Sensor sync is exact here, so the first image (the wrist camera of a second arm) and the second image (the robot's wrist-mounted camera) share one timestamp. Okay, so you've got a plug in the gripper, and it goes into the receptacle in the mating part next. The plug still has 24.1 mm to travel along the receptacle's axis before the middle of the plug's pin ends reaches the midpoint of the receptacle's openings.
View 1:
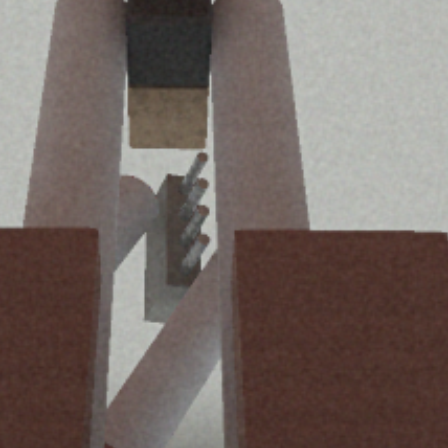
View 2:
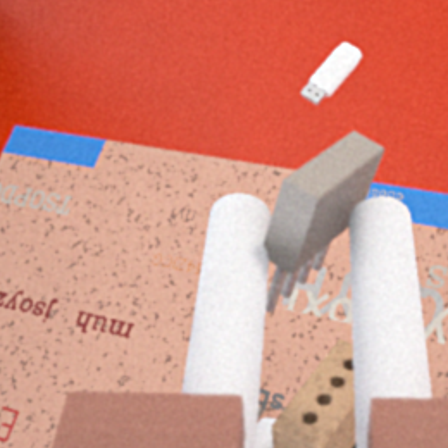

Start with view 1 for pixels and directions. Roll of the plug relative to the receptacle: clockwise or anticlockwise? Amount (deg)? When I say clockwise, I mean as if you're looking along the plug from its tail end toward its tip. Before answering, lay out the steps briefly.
Across its tip, its midline runs from [197, 196] to [209, 197]
Matched to the receptacle, that would run from [197, 195] to [209, 197]
So it's rolled about 1° clockwise
So: 1 deg clockwise
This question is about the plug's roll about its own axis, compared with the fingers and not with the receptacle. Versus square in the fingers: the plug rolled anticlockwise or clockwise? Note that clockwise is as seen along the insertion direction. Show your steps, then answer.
Across its tip, its midline runs from [197, 196] to [209, 197]
Square in the fingers, that would run from [198, 193] to [208, 200]
So it's rolled about 31° clockwise
So: Clockwise
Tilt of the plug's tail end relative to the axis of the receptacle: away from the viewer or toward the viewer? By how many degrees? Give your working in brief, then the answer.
Tip at [203, 196]
20 mm back along its center line: [170, 252]
If it were straight, that would be at [199, 269]
The difference has a component of 12.8 px away from the viewer
At about 4.72 px/mm, that's 12.8 / 4.72 = 2.7 mm
Its tail end leans asin(2.7 / 20) = 8° that way, so its tip points toward the viewer
So: 8 deg away
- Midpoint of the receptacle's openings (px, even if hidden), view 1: [168, 84]
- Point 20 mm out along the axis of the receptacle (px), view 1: [167, 173]
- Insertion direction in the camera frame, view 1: [0.02, -0.73, -0.68]
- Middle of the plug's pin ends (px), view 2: [293, 286]
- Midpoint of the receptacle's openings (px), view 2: [330, 389]
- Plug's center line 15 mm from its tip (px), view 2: [317, 219]
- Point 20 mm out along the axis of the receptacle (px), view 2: [328, 310]
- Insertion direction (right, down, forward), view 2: [0.03, 0.76, 0.65]
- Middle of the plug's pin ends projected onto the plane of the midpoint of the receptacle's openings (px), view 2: [299, 383]
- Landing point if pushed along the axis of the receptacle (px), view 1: [208, 92]
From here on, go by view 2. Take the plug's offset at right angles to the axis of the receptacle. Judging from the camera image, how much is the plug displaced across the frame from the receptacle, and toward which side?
5.8 mm toward the left
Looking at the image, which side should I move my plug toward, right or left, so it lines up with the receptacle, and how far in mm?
Right, 5.8 mm
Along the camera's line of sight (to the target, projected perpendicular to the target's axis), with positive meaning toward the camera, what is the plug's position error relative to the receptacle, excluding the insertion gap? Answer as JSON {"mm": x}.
{"mm": -1.9}
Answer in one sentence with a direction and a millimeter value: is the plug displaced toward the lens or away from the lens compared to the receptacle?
It is displaced 1.9 mm away from the lens.
